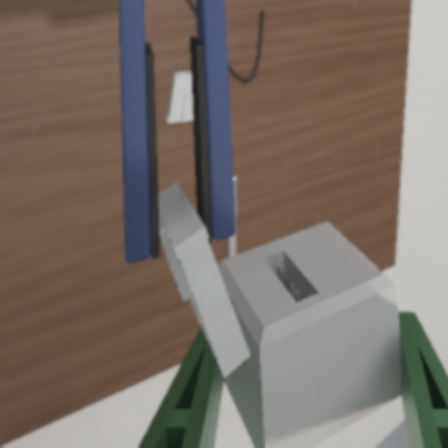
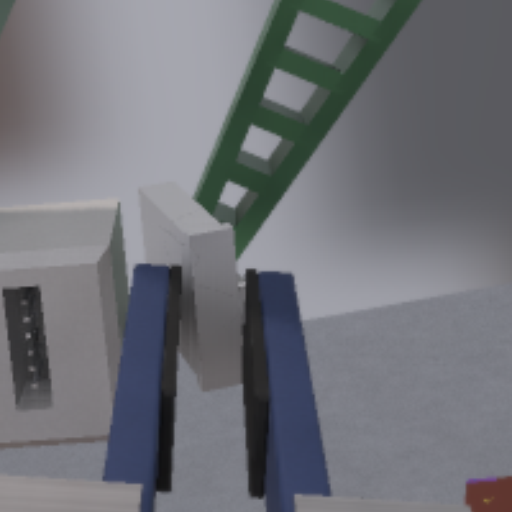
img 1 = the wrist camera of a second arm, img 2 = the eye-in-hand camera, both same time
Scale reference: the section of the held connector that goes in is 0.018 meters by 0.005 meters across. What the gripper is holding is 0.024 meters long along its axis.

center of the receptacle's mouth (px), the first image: [289, 274]
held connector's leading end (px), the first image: [221, 334]
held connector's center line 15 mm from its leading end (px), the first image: [193, 259]
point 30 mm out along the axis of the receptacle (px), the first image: [280, 132]
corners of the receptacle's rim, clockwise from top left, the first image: [262, 257], [283, 249], [319, 292], [296, 302]
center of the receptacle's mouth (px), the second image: [28, 348]
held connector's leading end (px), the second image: [161, 247]
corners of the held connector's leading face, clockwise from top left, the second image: [137, 186], [173, 180], [184, 306], [149, 313]
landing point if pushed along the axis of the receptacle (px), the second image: [162, 237]
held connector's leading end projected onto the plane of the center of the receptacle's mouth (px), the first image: [222, 358]

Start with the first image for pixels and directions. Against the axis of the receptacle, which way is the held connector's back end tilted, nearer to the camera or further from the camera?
nearer

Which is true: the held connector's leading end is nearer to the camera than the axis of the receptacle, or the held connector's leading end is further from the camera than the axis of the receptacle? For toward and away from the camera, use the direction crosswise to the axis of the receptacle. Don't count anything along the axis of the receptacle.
nearer

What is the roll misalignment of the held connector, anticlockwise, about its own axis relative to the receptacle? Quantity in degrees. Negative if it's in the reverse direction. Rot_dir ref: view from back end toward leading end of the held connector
0

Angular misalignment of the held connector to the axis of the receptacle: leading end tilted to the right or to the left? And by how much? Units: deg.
17° right

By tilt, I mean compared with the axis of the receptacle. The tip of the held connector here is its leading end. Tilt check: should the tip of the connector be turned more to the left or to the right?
left

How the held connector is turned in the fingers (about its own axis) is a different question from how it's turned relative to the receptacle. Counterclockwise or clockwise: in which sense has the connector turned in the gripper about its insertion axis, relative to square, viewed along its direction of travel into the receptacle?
Counterclockwise

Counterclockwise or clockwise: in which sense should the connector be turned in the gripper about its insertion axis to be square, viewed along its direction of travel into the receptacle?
Clockwise
